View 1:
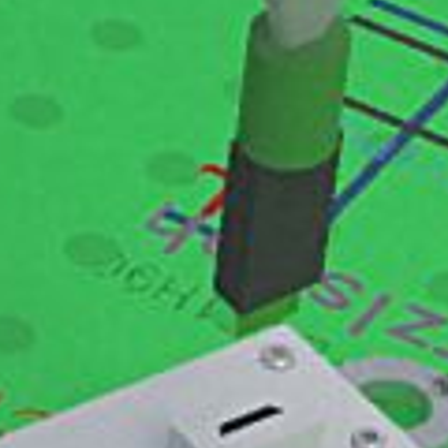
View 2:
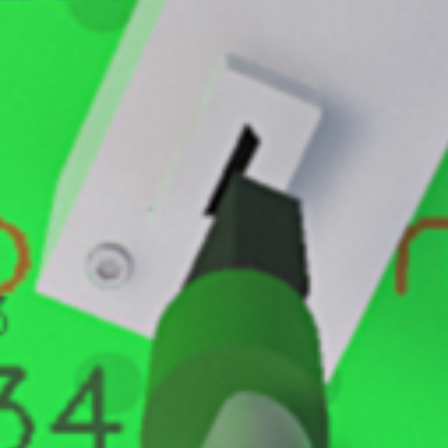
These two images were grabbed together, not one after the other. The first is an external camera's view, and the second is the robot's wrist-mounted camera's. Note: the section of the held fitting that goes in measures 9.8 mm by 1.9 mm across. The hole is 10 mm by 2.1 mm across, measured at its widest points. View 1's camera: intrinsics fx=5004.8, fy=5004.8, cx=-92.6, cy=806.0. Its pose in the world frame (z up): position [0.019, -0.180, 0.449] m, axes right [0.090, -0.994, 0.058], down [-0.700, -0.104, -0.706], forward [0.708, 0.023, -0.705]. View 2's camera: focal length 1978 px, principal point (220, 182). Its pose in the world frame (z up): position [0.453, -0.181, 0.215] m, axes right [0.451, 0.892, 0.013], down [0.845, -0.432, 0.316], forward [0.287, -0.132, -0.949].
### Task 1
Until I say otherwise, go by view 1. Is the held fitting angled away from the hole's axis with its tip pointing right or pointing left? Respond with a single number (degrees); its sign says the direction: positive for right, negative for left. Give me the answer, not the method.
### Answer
0
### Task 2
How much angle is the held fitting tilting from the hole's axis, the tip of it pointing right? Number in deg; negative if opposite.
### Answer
0
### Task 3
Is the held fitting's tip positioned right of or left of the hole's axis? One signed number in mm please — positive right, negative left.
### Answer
0.1
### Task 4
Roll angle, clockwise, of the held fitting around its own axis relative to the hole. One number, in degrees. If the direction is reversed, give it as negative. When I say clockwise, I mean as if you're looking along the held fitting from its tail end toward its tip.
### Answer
0
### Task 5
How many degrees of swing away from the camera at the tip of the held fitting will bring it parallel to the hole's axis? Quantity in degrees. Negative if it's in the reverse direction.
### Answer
-4
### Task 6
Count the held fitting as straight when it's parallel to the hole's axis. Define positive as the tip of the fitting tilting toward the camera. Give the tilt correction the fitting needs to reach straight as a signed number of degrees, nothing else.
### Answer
4
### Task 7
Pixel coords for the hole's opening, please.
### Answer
(248, 419)
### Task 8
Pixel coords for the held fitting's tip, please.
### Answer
(262, 321)
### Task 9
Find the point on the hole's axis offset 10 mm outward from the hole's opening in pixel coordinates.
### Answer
(256, 358)
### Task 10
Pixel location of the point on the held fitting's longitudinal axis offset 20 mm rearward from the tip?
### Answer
(278, 200)
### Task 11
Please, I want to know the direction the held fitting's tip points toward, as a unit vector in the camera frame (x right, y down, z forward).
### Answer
[-0.04, 0.66, 0.75]
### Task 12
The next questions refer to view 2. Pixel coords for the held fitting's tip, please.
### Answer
(236, 232)
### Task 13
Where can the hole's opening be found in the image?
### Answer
(233, 173)
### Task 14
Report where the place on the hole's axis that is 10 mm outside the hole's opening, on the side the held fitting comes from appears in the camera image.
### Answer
(235, 209)
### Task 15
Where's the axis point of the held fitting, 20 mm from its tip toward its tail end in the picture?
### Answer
(236, 306)
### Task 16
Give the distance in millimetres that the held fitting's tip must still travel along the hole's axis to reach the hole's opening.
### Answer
15.9 mm
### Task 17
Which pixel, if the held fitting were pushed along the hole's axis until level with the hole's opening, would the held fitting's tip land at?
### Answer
(233, 174)
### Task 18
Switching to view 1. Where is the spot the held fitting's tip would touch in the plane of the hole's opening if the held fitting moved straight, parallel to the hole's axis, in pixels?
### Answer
(248, 419)
